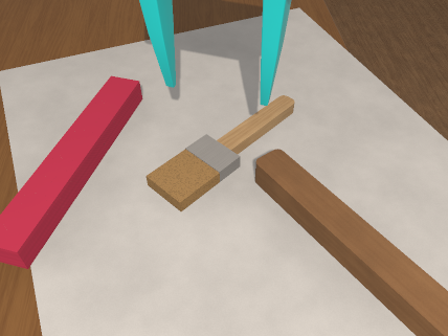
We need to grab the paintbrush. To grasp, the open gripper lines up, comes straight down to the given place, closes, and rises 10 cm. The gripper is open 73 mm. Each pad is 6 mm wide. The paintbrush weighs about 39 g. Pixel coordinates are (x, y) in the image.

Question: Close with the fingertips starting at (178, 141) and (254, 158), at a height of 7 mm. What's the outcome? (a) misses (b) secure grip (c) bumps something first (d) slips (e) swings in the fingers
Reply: b
